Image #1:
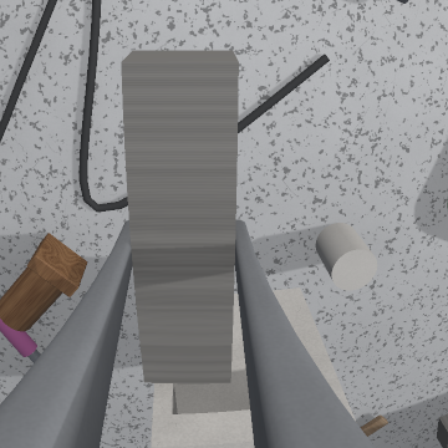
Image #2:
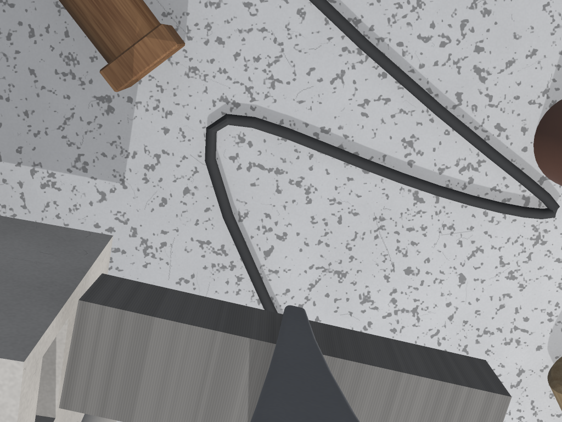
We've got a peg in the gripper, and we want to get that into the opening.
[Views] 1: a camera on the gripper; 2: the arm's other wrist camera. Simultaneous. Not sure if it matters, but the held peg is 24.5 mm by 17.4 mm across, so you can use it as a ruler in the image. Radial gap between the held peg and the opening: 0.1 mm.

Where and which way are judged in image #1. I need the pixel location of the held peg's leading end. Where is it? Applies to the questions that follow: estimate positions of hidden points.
(188, 363)
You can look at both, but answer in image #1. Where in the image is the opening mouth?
(216, 390)
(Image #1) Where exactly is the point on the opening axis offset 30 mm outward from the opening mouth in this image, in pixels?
(212, 310)
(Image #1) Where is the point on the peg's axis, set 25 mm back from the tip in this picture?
(185, 299)
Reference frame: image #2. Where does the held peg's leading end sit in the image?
(81, 337)
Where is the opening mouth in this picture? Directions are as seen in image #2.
(49, 390)
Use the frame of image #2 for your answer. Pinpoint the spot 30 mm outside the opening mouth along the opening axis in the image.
(194, 412)
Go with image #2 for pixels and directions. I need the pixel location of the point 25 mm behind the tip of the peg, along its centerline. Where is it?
(193, 362)
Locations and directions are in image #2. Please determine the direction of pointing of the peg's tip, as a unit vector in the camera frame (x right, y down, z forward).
[-0.97, -0.23, -0.05]
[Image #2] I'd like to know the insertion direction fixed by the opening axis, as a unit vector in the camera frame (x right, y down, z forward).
[-0.98, -0.18, -0.09]
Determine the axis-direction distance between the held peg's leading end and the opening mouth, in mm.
3.1
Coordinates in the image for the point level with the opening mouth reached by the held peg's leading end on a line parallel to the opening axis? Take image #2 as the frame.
(67, 335)
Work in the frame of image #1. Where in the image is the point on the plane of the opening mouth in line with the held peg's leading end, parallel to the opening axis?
(188, 370)
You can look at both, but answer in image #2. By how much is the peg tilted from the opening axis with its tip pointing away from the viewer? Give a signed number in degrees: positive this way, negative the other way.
+2
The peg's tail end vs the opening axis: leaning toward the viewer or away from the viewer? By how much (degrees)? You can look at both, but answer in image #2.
2° toward
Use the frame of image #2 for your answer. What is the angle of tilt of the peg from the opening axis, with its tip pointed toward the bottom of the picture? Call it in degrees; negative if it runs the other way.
-3
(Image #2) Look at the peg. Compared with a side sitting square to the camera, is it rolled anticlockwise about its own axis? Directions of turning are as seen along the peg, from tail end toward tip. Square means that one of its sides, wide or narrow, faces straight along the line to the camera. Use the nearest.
yes
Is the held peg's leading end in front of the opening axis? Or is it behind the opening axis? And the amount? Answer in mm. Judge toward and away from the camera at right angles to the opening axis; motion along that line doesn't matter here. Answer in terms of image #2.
4.5 mm behind
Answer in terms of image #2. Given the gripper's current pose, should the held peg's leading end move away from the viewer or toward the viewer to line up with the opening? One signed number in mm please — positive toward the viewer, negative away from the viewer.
+4.5
